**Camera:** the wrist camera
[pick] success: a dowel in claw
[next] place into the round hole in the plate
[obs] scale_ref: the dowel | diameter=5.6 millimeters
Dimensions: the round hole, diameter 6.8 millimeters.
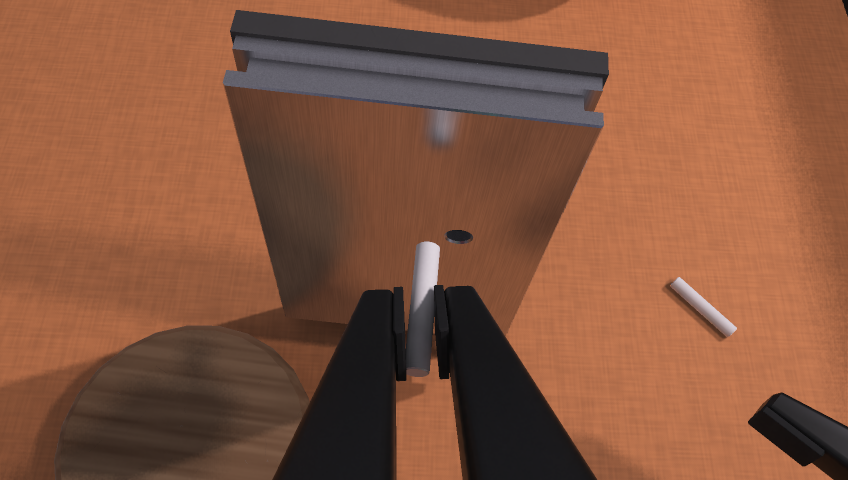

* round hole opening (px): [458, 237]
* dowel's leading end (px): [428, 246]
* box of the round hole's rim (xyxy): [446, 230, 471, 242]
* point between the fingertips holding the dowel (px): [419, 309]
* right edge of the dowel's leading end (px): [440, 247]
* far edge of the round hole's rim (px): [457, 242]
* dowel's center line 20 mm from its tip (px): [420, 325]
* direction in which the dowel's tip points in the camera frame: [0.08, -0.87, 0.49]
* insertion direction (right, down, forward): [0.09, -0.88, 0.47]
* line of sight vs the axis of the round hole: 61°
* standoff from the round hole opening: 15.1 mm
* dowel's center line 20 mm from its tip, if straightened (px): [420, 326]
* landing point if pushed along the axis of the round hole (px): [433, 192]
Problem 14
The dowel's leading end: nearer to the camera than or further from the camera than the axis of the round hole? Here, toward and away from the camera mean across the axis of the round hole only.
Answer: nearer
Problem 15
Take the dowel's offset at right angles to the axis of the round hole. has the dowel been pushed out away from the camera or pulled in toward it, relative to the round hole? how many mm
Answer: pulled in toward the camera, 21.6 mm
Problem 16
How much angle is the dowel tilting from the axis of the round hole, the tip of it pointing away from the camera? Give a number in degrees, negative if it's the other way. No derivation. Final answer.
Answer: 1
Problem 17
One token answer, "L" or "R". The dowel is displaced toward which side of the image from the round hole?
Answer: L
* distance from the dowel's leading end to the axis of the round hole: 22.8 mm
